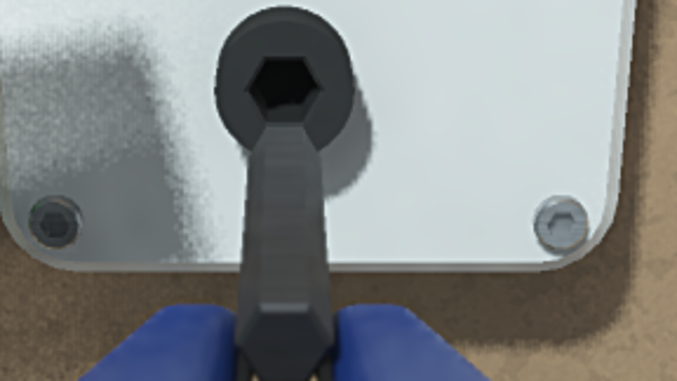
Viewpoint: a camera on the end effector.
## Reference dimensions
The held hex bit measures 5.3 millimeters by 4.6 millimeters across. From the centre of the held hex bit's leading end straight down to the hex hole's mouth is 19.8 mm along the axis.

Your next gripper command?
It's lined up and straight, so guide it straight in.
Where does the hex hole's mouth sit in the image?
(284, 91)
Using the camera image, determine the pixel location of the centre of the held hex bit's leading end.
(284, 157)
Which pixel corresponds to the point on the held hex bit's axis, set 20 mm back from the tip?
(284, 247)
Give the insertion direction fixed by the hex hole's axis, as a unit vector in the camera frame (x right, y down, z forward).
[0.00, -0.41, 0.91]
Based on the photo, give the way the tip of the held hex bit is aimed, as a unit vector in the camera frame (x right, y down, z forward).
[0.00, -0.41, 0.91]
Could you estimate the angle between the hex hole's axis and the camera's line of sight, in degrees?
13.7
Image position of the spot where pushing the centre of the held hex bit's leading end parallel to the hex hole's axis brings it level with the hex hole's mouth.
(284, 91)
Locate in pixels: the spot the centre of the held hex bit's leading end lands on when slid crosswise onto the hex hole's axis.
(284, 157)
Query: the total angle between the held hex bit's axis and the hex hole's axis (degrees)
0.0
